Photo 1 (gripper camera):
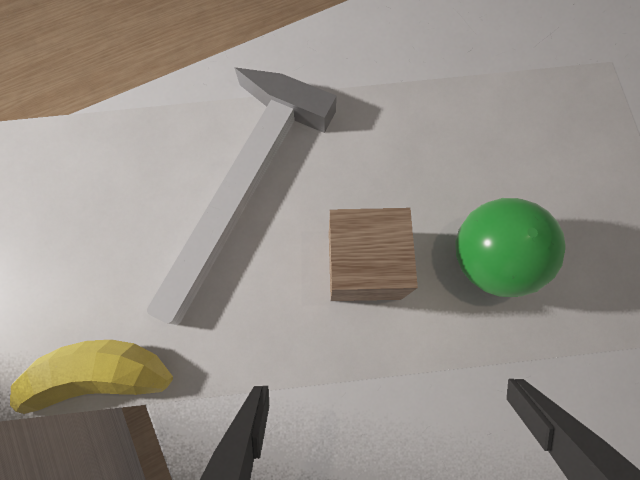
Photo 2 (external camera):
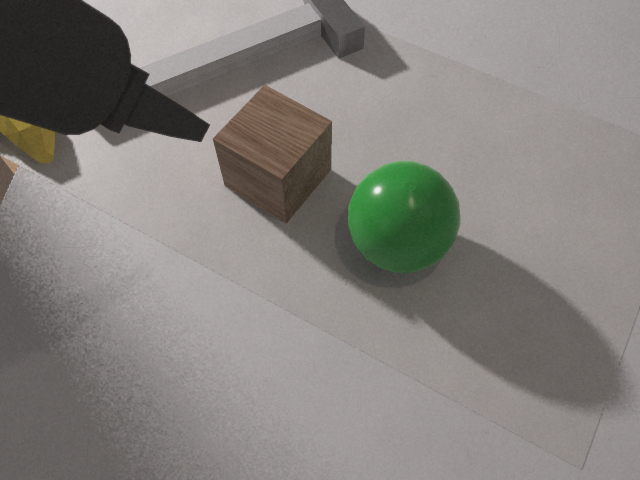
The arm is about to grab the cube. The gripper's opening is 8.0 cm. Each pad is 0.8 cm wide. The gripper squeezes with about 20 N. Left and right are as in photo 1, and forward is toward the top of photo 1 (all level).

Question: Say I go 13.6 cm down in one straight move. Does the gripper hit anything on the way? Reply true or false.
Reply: false
